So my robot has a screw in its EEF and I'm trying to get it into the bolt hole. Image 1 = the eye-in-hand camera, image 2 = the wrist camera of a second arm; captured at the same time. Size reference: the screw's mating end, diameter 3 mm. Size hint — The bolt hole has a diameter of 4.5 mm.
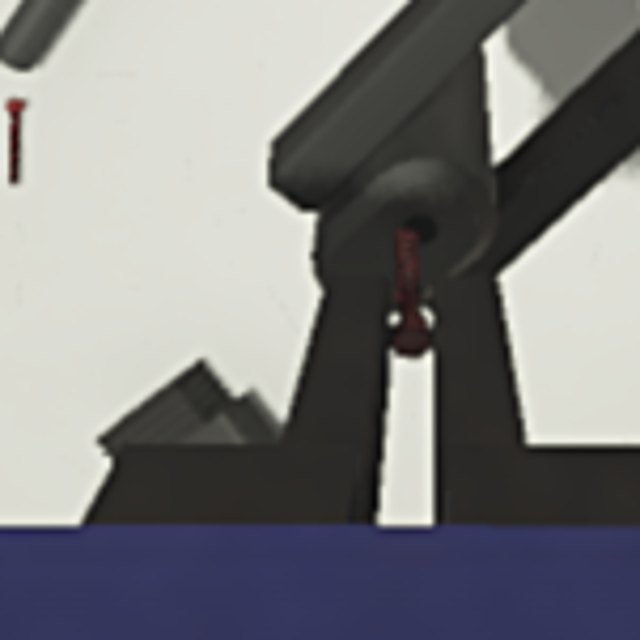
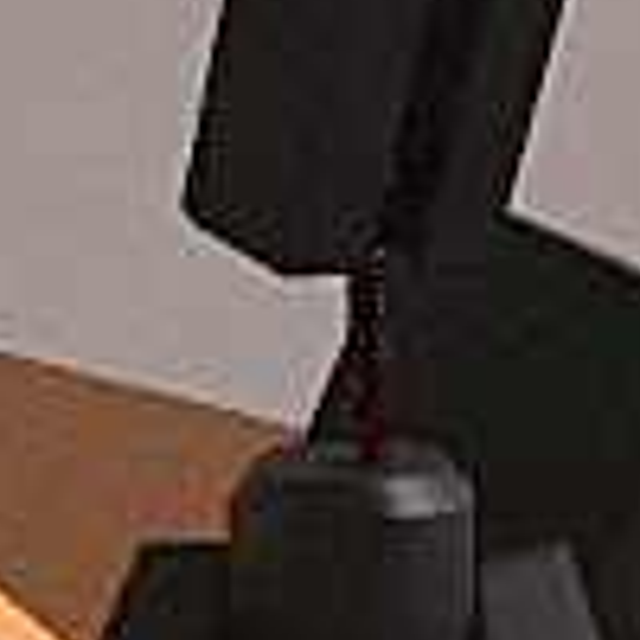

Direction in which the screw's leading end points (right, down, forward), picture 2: [0.04, 0.98, 0.19]
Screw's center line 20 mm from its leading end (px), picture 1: [411, 336]
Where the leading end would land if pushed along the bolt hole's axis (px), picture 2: [371, 463]

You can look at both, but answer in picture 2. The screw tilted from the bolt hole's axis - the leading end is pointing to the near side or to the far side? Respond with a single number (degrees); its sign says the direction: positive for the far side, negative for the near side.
2.1
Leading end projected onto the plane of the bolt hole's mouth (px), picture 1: [405, 234]
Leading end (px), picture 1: [405, 236]
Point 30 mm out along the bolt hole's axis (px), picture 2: [358, 29]
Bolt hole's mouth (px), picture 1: [420, 229]
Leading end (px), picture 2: [371, 457]
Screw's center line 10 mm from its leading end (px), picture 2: [365, 316]
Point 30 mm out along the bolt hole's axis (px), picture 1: [418, 385]

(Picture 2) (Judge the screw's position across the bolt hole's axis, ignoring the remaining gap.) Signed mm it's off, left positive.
-0.9 mm

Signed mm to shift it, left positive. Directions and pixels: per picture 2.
0.9 mm
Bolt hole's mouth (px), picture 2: [358, 466]

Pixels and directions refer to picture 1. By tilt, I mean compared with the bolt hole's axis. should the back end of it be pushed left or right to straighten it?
left
